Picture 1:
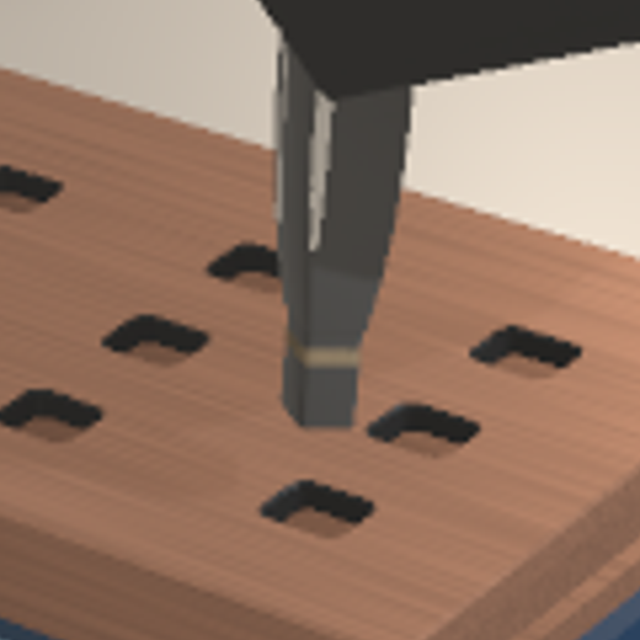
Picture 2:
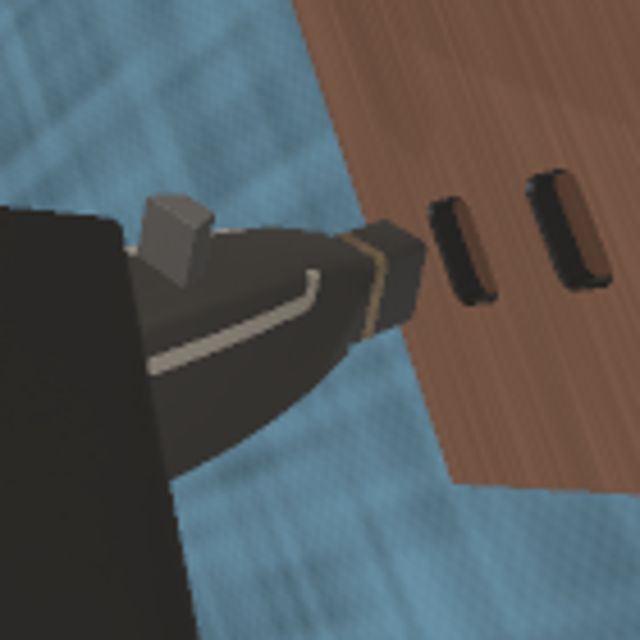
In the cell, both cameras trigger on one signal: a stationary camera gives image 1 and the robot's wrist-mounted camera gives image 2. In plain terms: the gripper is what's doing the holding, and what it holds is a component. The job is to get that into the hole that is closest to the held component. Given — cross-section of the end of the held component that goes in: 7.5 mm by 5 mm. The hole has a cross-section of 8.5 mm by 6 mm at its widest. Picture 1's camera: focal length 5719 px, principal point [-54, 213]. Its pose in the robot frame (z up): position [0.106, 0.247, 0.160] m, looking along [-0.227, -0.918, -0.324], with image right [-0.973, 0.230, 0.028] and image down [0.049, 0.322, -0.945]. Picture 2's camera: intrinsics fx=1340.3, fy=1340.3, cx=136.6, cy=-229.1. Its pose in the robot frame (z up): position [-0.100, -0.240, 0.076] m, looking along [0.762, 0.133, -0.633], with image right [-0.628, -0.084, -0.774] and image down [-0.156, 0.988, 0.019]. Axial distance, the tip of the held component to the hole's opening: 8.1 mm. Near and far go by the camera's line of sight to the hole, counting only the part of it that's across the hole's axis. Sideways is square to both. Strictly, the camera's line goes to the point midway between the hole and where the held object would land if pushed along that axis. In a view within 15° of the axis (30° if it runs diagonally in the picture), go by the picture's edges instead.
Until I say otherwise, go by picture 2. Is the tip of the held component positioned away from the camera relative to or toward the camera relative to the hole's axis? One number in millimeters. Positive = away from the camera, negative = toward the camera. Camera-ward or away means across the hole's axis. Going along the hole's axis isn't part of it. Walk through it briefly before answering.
Picture 2: tip at [398, 269], hole at [461, 251]
Picture 1: tip at [317, 416], hole at [317, 508]
Let g be the gap along the axis, d the offset away from picture 2's camera, and s the offset downward in picture 2
s ≈ -0.3 mm
In picture 2 it looks 5.6 mm out along the axis: 0.82 g + 0.57 d = 5.6
In picture 1 it looks 7.8 mm out along the axis: 0.85 g - 0.42 d - 0.32 s = 7.8
Solving: g = 8.1 mm, d = -1.9 mm
So: -1.9
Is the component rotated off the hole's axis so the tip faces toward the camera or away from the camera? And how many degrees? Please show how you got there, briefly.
If it were straight, the component would be seen about 58° from end-on
It's seen about 40° from end-on
Its back end leans 58 - 40 = 18° toward the camera, so its tip points away from the camera
So: 18° away
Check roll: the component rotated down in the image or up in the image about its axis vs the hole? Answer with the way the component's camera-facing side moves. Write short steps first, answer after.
Across its tip, its midline runs from [389, 309] to [406, 228]
Matched to the hole, that would run from [412, 314] to [383, 224]
So it's rolled about 37° down in the image
So: Down
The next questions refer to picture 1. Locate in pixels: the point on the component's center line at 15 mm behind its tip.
[330, 246]
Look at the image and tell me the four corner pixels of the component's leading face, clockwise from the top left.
[278, 402], [334, 402], [356, 429], [299, 429]
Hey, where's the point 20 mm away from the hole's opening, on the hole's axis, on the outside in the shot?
[293, 306]
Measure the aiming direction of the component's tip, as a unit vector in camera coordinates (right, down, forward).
[-0.06, 0.96, 0.27]
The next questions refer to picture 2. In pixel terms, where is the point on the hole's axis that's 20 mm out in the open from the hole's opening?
[272, 319]
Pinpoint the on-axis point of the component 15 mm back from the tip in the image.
[280, 313]
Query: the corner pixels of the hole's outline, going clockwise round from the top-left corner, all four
[425, 207], [463, 197], [499, 297], [459, 303]
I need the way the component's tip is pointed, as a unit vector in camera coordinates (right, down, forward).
[0.74, 0.02, 0.67]
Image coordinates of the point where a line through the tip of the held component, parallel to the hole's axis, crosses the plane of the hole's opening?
[471, 242]
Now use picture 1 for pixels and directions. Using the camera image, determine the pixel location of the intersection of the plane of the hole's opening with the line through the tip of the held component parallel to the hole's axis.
[326, 496]
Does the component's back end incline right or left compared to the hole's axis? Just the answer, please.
Right
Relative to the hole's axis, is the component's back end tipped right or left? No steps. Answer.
Right
